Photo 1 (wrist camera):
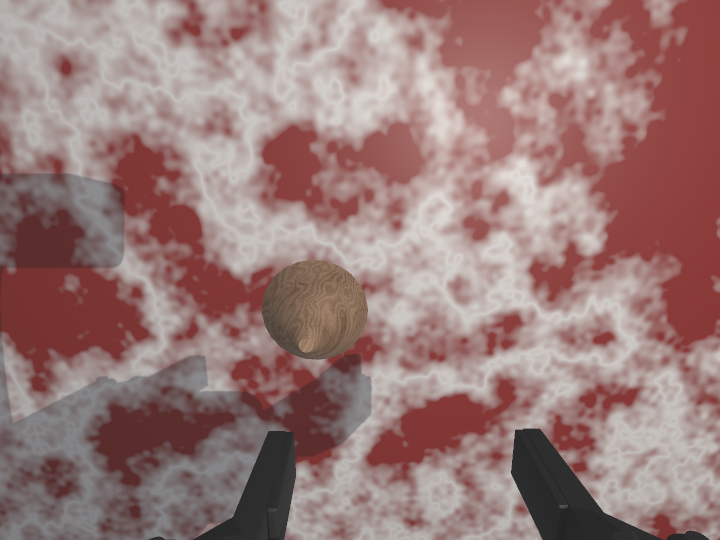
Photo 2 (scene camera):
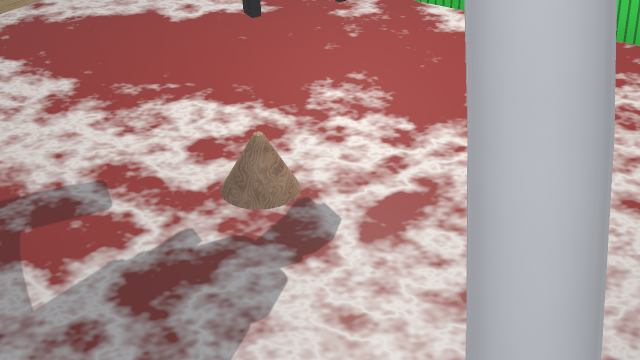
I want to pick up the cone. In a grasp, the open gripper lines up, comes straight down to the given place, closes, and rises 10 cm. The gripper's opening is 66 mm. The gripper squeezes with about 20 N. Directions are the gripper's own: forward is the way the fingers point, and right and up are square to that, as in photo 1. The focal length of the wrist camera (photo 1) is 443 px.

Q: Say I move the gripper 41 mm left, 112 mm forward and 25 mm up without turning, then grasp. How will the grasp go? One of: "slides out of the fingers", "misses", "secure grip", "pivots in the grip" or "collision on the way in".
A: misses

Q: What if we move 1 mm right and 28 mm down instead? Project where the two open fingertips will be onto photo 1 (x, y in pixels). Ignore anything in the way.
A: (303, 529) and (508, 527)

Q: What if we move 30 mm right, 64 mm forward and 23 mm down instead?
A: (381, 402) and (526, 401)
